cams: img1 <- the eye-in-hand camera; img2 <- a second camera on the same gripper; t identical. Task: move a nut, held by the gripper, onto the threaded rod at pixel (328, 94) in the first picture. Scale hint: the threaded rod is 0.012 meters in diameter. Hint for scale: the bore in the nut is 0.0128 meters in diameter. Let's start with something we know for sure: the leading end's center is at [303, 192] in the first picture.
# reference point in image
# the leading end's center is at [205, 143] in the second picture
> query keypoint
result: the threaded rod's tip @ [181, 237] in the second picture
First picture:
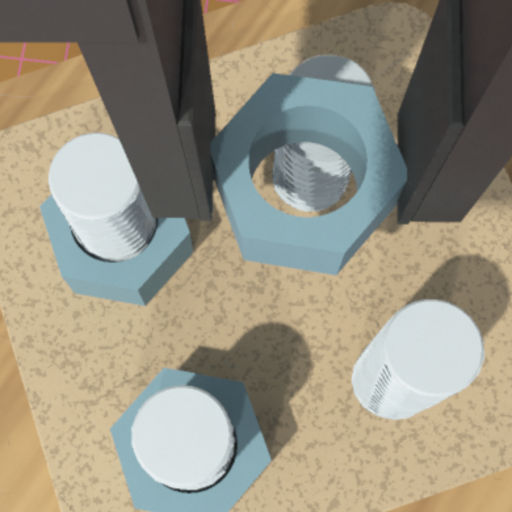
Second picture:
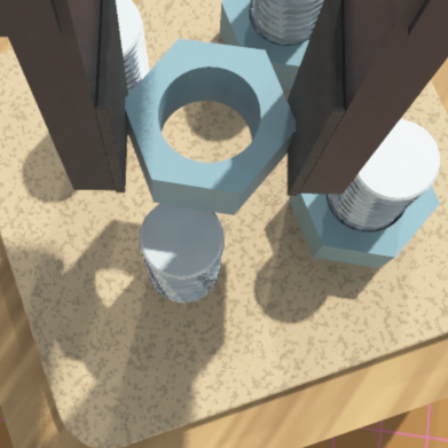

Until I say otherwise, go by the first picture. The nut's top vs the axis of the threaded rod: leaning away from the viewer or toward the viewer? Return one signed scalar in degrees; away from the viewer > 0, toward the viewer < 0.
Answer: -2

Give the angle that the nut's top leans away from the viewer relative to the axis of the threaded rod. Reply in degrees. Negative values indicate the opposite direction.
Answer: -2
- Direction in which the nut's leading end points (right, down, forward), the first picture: [0.08, 0.19, 0.98]

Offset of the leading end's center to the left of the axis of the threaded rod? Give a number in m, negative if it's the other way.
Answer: 0.0005
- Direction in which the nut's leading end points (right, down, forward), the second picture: [0.08, 0.19, 0.98]
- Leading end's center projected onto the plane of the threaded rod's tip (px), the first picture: [302, 194]
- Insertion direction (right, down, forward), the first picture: [0.05, 0.22, 0.97]

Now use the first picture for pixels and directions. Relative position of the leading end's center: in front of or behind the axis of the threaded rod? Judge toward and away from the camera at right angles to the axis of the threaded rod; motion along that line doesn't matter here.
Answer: In front

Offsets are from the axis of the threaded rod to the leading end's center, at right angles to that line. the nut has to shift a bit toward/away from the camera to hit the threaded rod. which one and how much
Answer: away, 13.5 mm
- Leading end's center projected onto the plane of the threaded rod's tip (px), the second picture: [205, 145]
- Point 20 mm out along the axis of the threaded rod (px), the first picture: [349, 0]
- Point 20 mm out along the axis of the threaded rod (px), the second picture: [178, 198]
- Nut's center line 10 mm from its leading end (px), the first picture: [307, 161]
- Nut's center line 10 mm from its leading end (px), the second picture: [209, 114]

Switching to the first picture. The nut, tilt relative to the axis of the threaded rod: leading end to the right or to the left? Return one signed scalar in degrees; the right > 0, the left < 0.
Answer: 1

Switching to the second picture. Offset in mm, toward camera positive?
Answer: -13.1 mm

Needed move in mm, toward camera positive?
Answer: 13.1 mm
